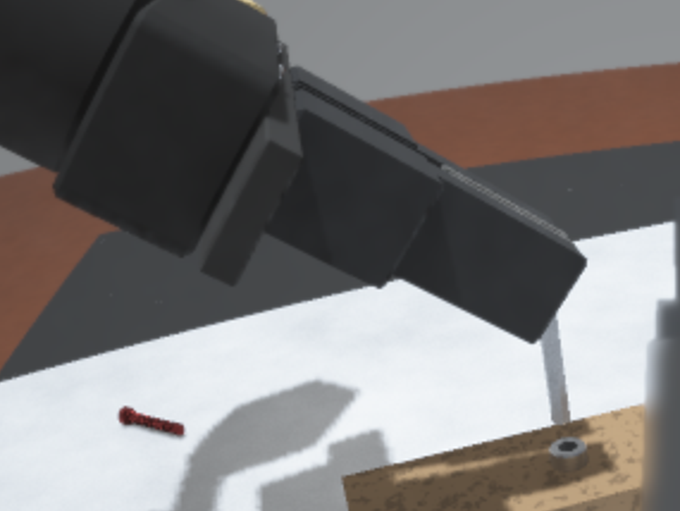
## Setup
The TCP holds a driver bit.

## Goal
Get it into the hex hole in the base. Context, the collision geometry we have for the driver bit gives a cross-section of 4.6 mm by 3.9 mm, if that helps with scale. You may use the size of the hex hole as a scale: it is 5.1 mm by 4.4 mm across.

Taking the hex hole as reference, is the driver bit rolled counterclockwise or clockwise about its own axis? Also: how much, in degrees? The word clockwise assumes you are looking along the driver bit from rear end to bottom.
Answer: Unclear from this view: probably between 42 degrees clockwise and 12 degrees counterclockwise. A closer look or another angle would help.
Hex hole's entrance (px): [567, 446]
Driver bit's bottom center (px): [561, 421]
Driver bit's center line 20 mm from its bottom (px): [550, 342]
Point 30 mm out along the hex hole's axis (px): [554, 327]
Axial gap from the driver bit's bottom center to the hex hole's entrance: 7 mm
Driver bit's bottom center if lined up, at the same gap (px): [564, 420]
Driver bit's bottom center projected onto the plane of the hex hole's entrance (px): [564, 447]
